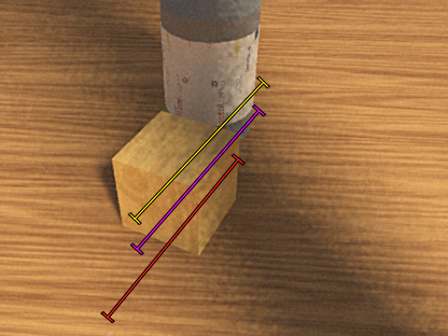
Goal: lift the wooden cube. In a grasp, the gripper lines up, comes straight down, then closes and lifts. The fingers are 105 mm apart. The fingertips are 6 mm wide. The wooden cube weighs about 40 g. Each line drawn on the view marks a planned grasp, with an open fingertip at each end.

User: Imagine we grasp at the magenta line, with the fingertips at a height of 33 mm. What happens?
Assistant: It's held firmly, and lifts cleanly.
